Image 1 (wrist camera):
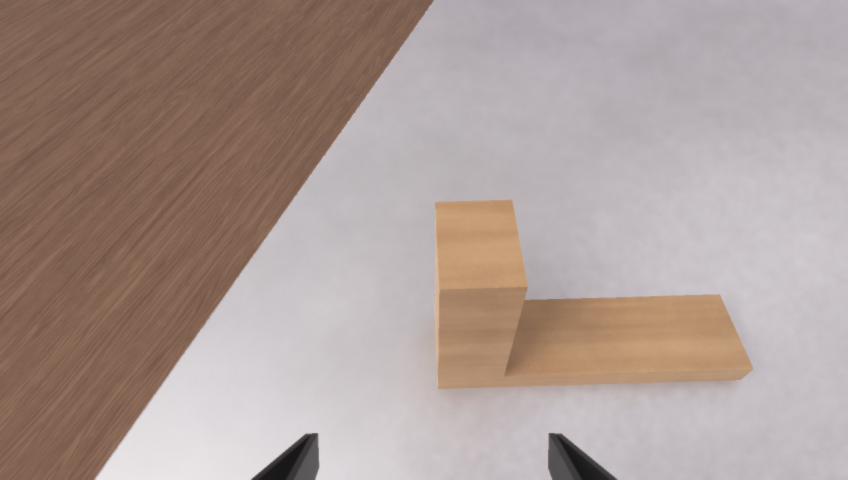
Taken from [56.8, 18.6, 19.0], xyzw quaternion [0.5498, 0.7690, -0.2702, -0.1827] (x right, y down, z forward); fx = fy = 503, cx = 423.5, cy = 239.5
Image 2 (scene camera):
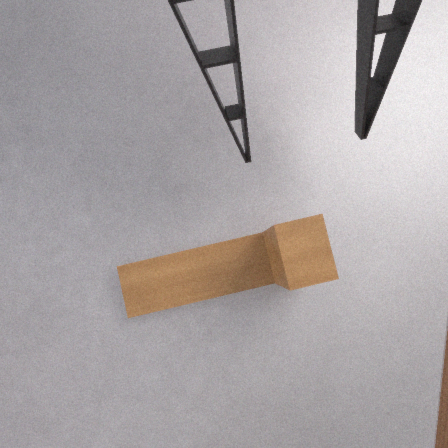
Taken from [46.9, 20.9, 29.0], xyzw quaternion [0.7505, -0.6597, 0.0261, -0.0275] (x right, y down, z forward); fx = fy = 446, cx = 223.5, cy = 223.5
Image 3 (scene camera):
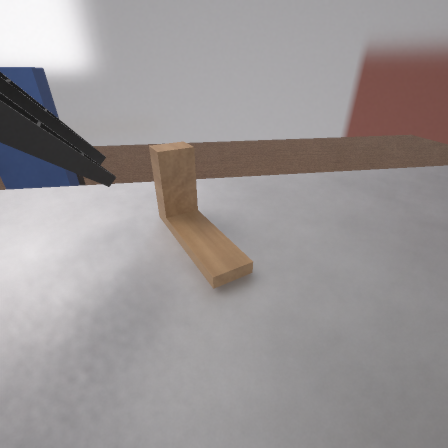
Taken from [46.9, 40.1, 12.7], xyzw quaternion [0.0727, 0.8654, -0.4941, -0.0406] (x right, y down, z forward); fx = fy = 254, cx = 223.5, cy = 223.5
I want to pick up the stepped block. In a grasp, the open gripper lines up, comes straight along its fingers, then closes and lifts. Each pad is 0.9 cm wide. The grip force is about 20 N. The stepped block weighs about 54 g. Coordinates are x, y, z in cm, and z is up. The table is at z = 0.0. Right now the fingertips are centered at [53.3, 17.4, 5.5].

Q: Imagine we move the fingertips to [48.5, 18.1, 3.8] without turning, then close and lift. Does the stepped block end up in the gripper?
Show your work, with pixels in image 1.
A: Open fingertips: [412, 329] and [588, 328]
Their height above the table: 3.8 cm
Way in: clear.
The fingers overlap it by 1.2 cm from their tips.
Width at the pads: 2.5 cm
Once gripped, the pads press on it head-on.
Weight: about 54 g
Center of mass: [525, 317]
The pads can hold that.
Answer: Yes

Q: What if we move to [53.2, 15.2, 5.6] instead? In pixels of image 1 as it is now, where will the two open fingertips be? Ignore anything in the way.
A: [248, 418] and [470, 417]

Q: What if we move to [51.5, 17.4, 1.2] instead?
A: [365, 432] and [536, 432]

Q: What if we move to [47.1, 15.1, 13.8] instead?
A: [283, 6] and [565, 2]

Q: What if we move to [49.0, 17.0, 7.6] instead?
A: [362, 270] and [576, 269]

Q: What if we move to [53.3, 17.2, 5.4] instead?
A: [313, 449] and [541, 449]
